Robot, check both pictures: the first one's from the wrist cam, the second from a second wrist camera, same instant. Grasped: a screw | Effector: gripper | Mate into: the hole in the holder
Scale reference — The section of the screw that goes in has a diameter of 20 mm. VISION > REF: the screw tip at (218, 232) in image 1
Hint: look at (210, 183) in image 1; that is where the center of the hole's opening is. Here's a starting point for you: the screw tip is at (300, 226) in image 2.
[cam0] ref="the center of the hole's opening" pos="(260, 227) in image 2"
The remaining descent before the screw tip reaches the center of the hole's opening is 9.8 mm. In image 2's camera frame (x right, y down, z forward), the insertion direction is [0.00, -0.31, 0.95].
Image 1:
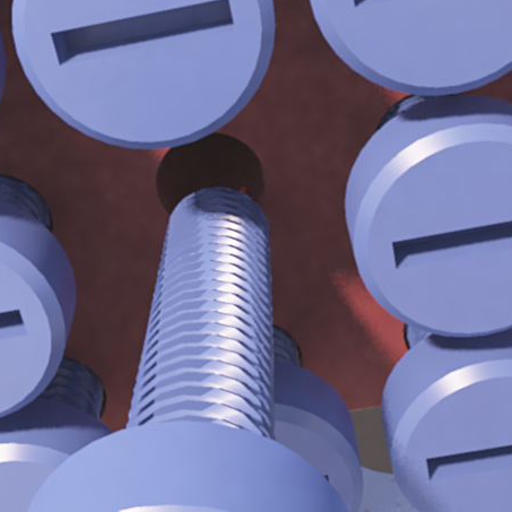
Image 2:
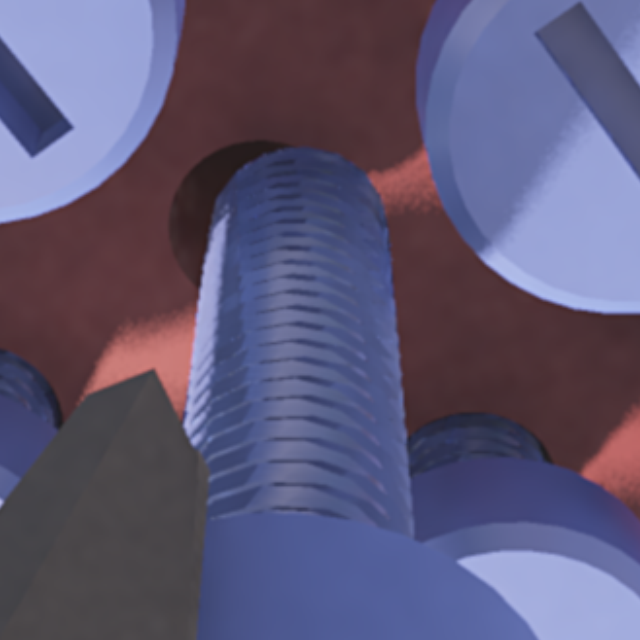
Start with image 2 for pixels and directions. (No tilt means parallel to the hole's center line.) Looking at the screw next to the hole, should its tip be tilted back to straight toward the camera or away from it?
Its tip should be tilted back away from the camera.
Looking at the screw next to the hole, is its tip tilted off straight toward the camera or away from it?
Its tip is tilted off toward the camera.
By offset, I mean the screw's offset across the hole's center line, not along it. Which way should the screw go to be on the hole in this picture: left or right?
left
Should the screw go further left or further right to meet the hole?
left
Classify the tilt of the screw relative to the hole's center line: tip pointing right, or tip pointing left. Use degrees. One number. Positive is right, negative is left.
1
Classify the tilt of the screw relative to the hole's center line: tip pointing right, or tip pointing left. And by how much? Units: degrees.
Right, 1°
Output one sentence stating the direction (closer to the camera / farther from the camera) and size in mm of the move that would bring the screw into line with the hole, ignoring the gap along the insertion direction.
Move it 4.0 mm farther from the camera.
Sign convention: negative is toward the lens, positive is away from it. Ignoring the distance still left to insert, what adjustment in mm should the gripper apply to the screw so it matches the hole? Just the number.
4.0
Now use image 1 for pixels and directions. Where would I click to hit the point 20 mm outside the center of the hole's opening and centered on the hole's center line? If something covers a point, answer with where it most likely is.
(208, 229)
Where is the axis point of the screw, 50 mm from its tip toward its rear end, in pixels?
(205, 379)
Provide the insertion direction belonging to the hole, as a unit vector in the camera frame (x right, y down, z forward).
[-0.01, -0.40, 0.91]
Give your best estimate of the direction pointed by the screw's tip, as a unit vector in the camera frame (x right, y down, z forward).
[0.02, -0.37, 0.93]
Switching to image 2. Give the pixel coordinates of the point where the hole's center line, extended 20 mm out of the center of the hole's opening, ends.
(257, 296)
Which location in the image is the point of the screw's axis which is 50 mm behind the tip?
(292, 465)
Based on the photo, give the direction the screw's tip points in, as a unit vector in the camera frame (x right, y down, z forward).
[0.02, -0.34, 0.94]
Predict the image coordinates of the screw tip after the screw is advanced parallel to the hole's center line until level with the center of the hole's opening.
(300, 195)
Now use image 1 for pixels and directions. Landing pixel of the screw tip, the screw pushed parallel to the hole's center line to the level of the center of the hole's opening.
(219, 210)
